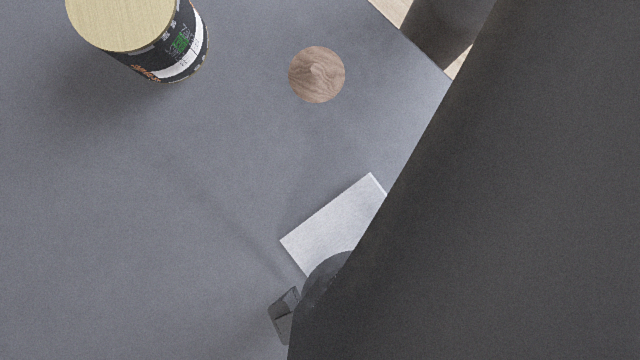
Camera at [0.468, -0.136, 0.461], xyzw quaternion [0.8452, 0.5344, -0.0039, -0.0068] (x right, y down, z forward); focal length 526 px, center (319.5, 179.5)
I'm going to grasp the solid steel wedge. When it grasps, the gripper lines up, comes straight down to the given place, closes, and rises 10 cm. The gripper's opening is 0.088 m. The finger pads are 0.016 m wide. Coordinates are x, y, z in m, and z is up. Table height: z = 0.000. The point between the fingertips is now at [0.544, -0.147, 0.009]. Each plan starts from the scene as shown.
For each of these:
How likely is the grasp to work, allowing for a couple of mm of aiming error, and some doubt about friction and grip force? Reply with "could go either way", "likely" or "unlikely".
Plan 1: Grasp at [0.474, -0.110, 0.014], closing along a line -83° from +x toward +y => unlikely
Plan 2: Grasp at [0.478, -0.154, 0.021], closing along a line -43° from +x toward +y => unlikely
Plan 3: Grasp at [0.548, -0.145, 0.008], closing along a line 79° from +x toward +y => unlikely
